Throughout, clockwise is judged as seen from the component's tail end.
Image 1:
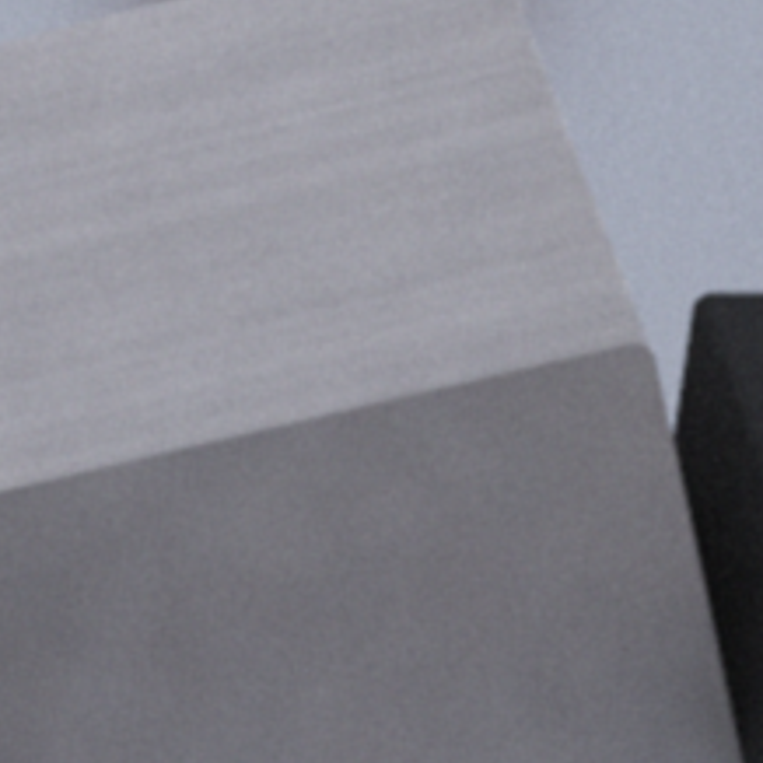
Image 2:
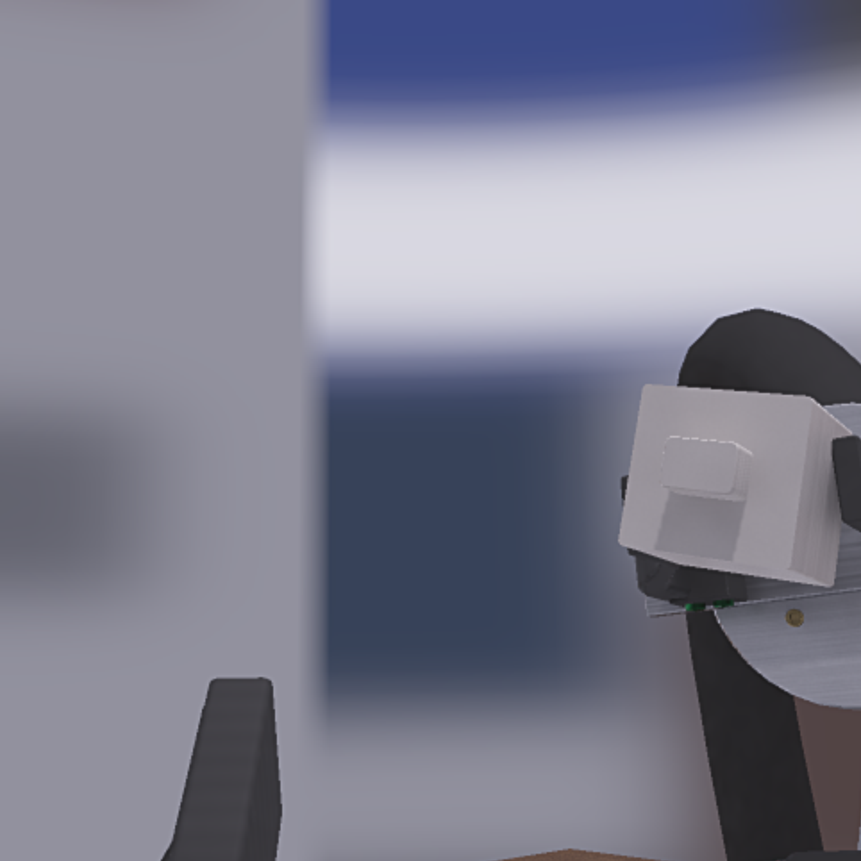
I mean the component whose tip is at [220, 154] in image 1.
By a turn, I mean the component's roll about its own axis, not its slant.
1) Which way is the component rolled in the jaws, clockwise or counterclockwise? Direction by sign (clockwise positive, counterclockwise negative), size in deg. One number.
-16
